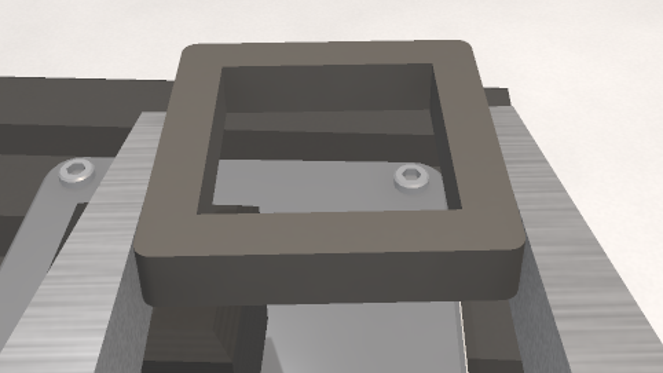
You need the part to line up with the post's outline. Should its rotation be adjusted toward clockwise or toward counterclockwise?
It should be adjusted toward clockwise.
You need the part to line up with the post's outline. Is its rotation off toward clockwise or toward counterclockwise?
It's off toward counterclockwise.
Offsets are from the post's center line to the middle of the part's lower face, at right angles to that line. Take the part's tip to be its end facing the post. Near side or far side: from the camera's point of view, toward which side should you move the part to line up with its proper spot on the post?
Far side
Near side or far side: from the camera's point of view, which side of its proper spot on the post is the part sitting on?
Near side
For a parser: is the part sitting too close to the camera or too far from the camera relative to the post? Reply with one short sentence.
It is too close to the camera.
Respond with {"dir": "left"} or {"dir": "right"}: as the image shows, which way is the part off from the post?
{"dir": "right"}
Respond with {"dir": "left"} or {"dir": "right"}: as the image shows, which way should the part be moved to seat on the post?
{"dir": "left"}
